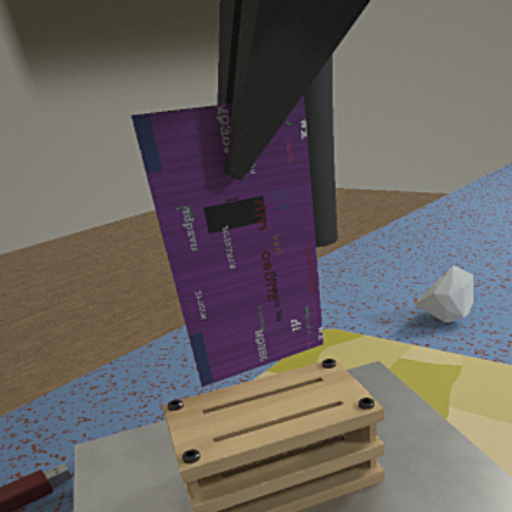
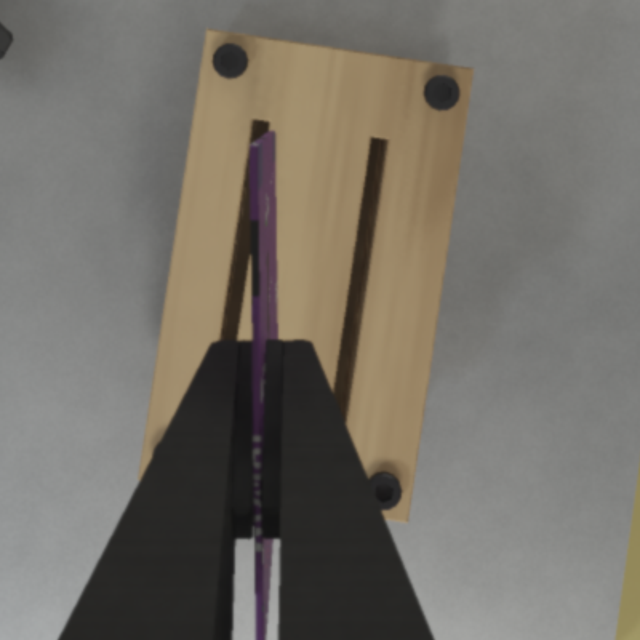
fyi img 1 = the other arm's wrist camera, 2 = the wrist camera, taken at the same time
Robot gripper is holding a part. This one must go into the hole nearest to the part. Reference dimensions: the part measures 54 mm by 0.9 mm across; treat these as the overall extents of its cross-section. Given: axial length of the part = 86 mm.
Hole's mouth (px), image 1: (280, 420)
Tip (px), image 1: (265, 364)
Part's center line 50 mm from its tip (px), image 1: (244, 233)
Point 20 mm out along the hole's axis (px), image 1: (273, 378)
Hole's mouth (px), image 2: (238, 269)
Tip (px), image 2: (274, 289)
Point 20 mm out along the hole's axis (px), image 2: (233, 283)
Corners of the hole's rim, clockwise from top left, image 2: (252, 118), (270, 121), (224, 420), (207, 417)
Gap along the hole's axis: 22.9 mm
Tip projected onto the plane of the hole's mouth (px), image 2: (277, 272)
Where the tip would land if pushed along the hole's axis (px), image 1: (273, 411)
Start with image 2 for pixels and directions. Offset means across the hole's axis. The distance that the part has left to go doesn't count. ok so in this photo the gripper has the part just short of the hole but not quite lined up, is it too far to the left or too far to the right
too far to the right
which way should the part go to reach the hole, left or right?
left
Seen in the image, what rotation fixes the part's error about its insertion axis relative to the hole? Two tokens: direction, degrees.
clockwise 9
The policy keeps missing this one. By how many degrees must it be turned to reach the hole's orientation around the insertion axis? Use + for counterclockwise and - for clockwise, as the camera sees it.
-9°
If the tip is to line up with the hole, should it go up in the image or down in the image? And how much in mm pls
Up, 0.6 mm
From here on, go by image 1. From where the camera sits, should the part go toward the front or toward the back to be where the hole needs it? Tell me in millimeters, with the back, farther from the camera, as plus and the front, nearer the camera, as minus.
-7.0 mm
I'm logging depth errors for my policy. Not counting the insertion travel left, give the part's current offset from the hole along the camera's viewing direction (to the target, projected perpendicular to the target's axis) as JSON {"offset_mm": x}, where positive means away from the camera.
{"offset_mm": 7.0}
